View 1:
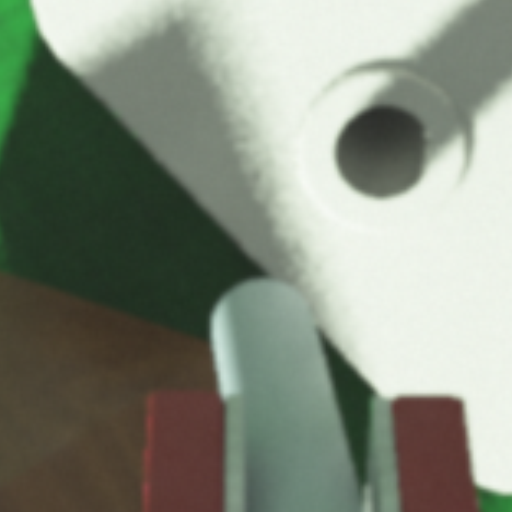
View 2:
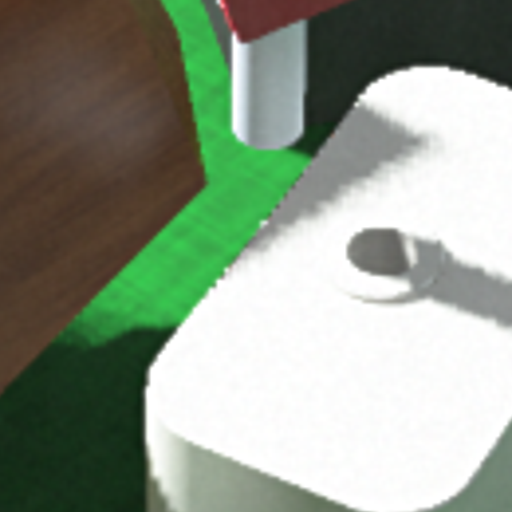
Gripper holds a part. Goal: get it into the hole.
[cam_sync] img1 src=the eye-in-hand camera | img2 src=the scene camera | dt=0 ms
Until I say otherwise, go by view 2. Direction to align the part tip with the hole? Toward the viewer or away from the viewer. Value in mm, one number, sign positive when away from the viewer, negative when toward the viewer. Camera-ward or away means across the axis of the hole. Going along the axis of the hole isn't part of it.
-6
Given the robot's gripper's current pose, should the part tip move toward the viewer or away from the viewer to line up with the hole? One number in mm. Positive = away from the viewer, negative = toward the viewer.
-6
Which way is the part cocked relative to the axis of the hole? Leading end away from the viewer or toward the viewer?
Away
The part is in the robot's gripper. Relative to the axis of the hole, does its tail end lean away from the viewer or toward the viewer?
Toward
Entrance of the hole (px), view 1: [382, 152]
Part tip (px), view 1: [262, 326]
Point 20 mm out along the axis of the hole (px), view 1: [400, 227]
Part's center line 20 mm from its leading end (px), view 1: [285, 433]
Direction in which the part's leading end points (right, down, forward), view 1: [-0.05, -0.34, 0.94]
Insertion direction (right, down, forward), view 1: [0.01, -0.31, 0.95]
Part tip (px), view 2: [267, 123]
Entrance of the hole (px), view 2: [381, 251]
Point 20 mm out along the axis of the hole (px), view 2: [389, 120]
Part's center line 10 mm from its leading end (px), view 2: [268, 60]
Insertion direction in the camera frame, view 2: [-0.03, 0.72, 0.69]
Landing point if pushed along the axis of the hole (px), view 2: [264, 211]
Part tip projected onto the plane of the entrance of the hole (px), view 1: [259, 270]
